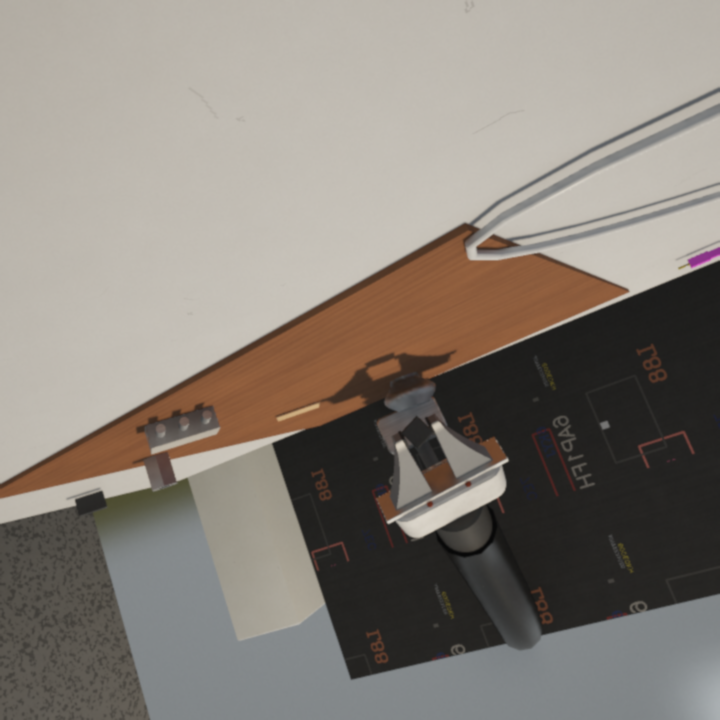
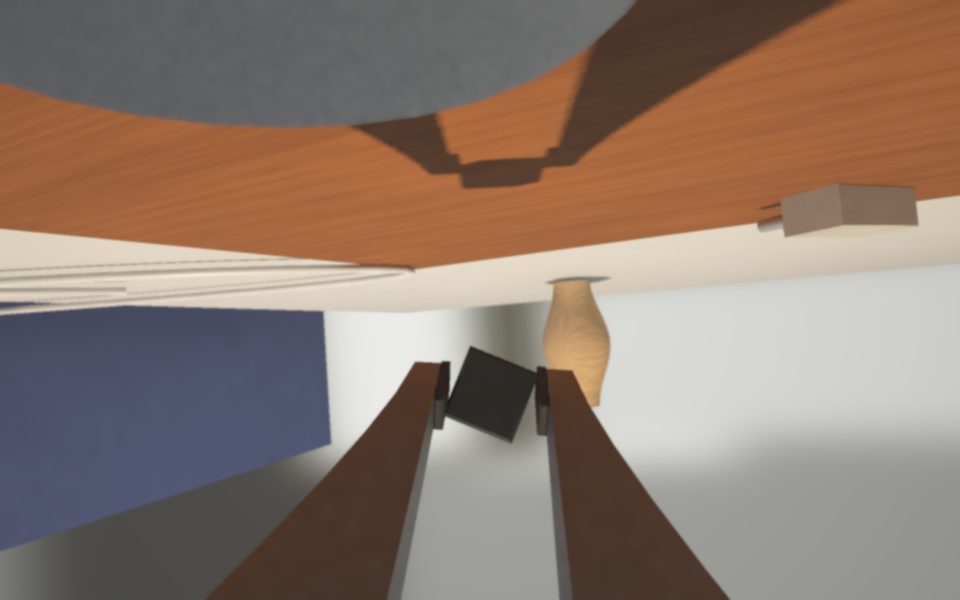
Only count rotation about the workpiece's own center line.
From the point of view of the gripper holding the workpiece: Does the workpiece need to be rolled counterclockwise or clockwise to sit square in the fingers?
counterclockwise
